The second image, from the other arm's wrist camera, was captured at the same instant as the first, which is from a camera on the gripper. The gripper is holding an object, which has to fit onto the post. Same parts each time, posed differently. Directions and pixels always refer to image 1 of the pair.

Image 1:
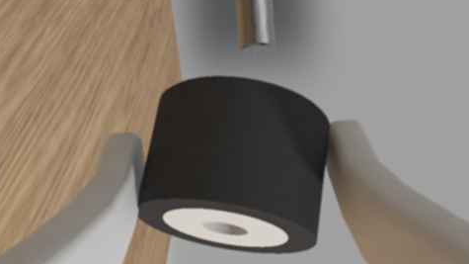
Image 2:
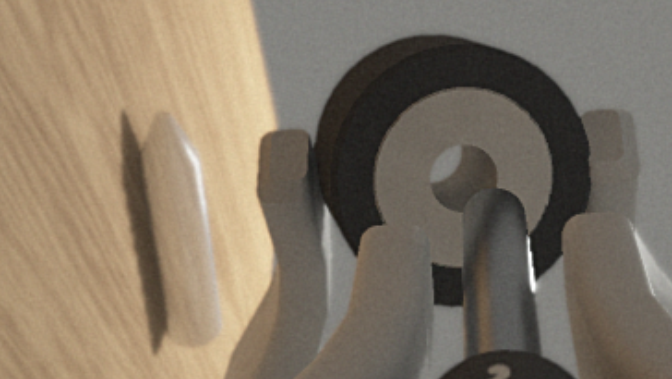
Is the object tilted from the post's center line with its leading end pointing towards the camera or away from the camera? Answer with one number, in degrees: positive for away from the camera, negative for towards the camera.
10
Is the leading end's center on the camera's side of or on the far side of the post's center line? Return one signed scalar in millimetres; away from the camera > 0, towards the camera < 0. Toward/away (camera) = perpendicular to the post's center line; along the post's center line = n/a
0.1
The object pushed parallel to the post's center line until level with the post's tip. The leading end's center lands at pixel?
(240, 52)

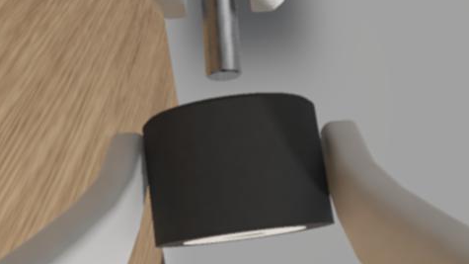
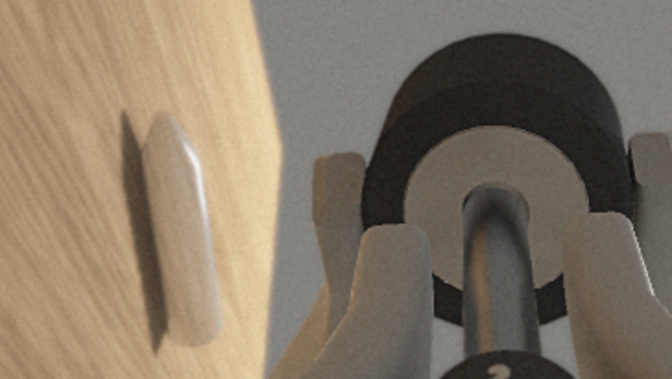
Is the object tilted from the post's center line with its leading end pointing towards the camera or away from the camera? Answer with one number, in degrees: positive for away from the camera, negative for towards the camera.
-1
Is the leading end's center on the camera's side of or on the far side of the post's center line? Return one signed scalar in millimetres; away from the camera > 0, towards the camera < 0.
-2.9
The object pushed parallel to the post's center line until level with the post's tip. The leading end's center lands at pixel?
(224, 71)

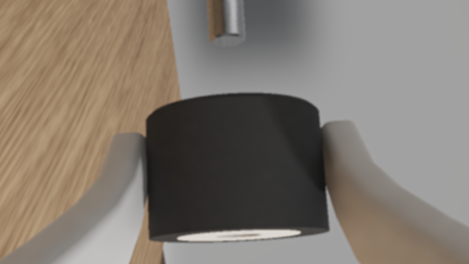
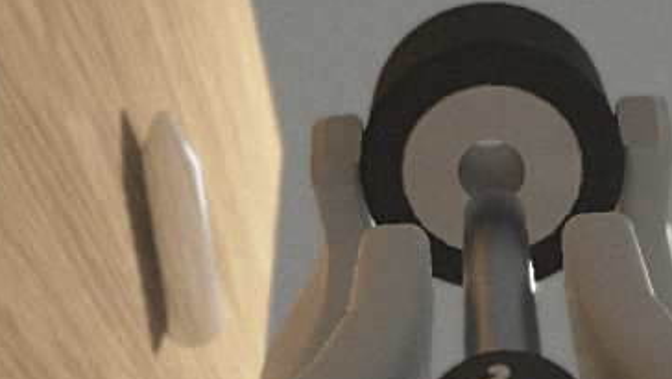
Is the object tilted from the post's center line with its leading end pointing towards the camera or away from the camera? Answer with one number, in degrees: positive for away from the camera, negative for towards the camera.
0
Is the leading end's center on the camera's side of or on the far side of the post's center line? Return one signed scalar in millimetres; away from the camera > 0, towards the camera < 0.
0.0
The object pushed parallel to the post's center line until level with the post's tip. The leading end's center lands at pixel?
(227, 41)

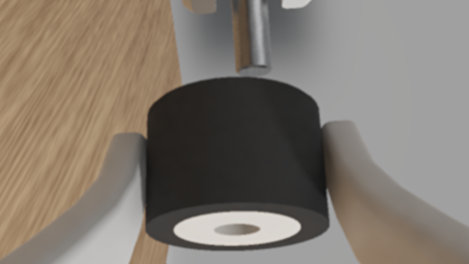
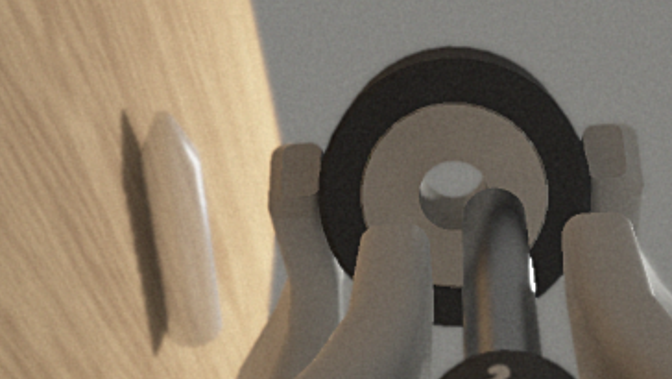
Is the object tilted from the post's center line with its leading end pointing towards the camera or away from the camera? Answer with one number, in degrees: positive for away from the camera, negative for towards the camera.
10
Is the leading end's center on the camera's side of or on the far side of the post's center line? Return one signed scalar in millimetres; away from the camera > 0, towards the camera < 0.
-0.4
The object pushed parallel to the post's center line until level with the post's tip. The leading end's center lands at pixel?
(230, 73)

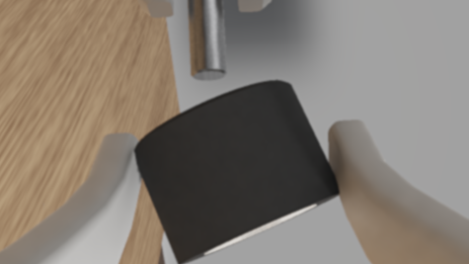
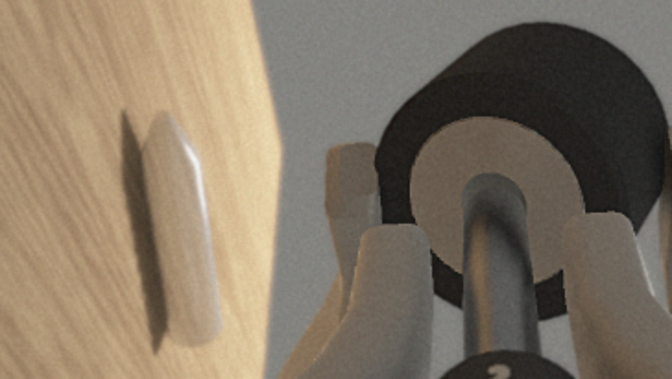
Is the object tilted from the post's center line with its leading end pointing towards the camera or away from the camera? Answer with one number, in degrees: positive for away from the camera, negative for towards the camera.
-1
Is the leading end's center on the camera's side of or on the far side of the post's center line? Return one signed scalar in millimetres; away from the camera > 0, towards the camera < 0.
-1.9
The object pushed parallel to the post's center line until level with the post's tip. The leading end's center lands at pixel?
(208, 72)
